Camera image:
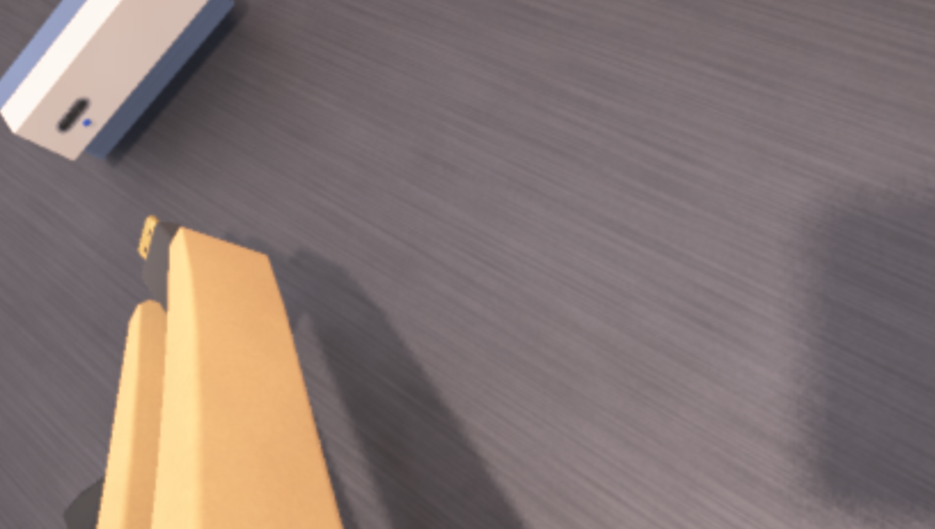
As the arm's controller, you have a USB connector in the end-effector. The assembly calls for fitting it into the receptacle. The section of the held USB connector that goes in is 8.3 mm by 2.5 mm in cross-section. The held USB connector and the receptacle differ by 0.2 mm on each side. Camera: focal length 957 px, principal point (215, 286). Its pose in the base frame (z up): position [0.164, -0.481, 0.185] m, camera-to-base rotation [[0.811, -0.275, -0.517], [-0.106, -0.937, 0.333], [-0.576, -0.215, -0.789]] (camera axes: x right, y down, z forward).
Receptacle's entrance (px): (73, 115)
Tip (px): (148, 234)
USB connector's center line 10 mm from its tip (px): (165, 257)
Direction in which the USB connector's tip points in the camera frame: [-0.37, -0.47, 0.80]
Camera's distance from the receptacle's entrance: 21.6 cm
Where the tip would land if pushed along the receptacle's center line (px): (62, 110)
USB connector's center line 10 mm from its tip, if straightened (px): (171, 269)
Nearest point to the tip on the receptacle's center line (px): (158, 238)

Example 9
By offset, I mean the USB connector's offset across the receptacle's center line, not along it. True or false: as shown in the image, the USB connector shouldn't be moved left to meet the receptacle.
True

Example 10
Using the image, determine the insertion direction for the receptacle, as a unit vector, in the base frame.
[-0.49, 0.87, 0.00]

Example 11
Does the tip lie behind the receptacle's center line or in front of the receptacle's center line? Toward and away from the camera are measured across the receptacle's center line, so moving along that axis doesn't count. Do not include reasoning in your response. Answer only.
In front

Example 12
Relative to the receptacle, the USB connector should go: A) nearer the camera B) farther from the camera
B

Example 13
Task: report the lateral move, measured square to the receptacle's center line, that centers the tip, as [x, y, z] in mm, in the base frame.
[0.1, 0.1, -3.2]

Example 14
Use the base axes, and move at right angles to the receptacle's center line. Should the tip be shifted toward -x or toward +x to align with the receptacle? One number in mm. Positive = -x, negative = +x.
0

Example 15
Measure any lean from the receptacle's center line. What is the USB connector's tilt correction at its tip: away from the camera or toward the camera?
The tip needs 21° toward the camera.

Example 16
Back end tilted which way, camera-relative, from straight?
Toward the camera.

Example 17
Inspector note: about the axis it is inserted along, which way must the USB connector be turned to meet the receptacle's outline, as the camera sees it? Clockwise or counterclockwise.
clockwise

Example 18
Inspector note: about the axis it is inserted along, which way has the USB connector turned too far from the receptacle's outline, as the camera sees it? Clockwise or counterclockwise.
counterclockwise
